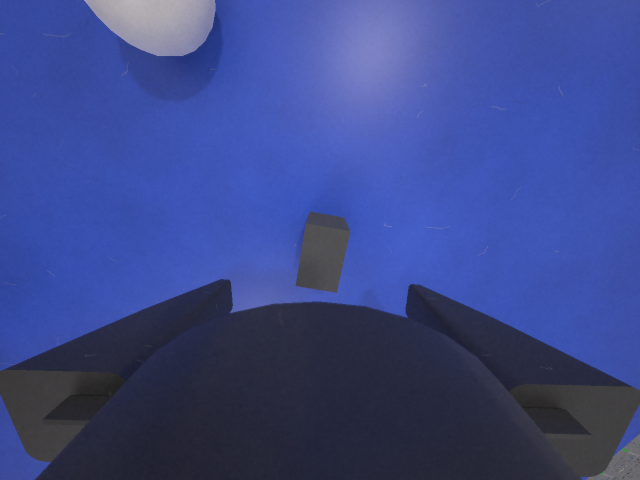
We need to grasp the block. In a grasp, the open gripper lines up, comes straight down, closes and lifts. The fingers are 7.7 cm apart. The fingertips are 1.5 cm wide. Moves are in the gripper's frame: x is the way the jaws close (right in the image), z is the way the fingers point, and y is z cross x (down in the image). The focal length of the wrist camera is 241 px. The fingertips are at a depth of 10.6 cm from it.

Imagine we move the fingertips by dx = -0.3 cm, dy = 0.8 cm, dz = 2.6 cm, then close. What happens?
It's held firmly, and lifts cleanly.

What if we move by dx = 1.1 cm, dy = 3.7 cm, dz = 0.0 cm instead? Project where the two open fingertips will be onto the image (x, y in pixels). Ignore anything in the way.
[260, 363] and [419, 367]

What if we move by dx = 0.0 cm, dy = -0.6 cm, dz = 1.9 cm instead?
[244, 265] and [395, 269]

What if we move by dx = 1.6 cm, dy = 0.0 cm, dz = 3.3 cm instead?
[281, 266] and [415, 269]

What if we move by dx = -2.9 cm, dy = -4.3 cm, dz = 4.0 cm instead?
[199, 186] and [339, 189]

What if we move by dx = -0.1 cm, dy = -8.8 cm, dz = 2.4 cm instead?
[233, 83] and [411, 88]
